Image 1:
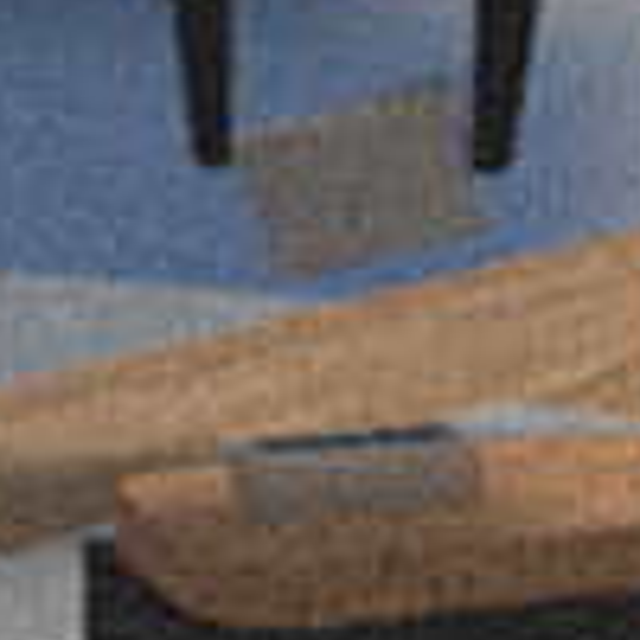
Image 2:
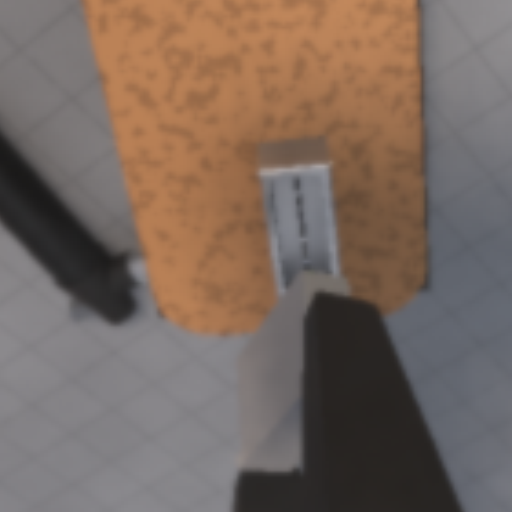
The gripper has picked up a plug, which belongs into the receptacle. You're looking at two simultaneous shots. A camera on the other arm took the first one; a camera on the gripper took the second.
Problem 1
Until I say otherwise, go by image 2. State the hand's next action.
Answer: Tilt the plug's rear end 18.3 degrees toward the camera, pivoting on its leading end. Roll it 26.8 degrees counterclockwise, as seen from its rear end. Shift the plug 2.8 mm right and 3.9 mm away from the camera. Then push it straight in.
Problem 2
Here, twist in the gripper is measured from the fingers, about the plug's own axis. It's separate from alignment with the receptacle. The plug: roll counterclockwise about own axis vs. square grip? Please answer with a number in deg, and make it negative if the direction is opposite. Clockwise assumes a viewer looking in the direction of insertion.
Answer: -2.4
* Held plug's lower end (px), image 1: [381, 252]
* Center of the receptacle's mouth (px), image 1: [356, 439]
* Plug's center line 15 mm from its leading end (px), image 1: [344, 122]
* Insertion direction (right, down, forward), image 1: [0.00, 0.96, 0.27]
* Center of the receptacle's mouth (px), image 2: [303, 245]
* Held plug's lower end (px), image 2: [288, 319]
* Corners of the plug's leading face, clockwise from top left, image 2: [300, 268], [349, 275], [279, 364], [234, 358]
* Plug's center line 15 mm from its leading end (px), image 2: [297, 421]
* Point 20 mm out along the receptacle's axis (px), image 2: [311, 337]
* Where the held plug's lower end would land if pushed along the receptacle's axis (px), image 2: [283, 225]
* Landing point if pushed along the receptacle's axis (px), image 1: [379, 431]
